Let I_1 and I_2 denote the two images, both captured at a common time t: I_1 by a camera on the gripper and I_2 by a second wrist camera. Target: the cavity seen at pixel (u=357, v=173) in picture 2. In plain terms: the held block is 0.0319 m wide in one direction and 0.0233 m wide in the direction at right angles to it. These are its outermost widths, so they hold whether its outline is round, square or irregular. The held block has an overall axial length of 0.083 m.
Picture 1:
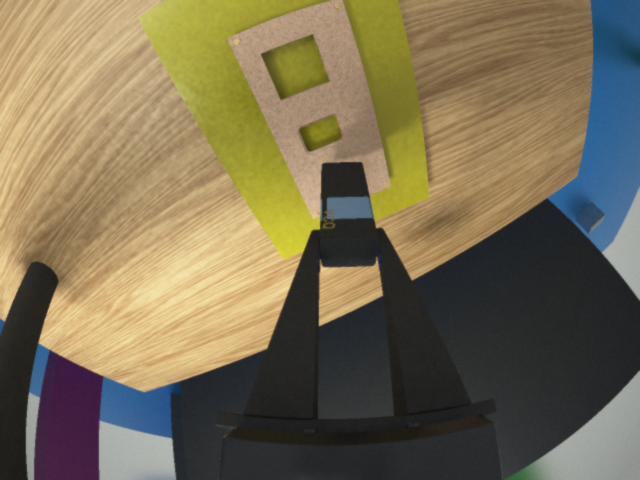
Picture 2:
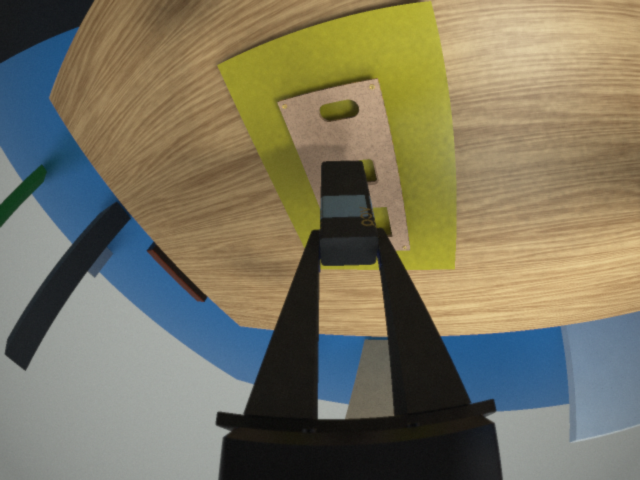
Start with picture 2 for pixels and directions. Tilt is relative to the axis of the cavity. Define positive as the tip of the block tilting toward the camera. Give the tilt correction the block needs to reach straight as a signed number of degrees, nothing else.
6
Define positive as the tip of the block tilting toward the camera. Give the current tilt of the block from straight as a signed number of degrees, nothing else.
-6
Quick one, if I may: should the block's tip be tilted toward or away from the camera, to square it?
Toward
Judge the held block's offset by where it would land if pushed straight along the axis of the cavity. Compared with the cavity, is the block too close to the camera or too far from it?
Too close
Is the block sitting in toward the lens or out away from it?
in
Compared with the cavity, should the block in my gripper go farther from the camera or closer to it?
It should go farther from the camera.
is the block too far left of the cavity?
yes
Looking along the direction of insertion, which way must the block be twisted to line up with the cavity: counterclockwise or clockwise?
counterclockwise
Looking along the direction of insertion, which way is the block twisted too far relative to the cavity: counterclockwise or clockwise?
clockwise
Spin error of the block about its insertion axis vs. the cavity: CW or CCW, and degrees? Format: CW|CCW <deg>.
CW 15
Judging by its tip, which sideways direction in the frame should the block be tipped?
Right
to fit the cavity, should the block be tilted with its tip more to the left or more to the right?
right
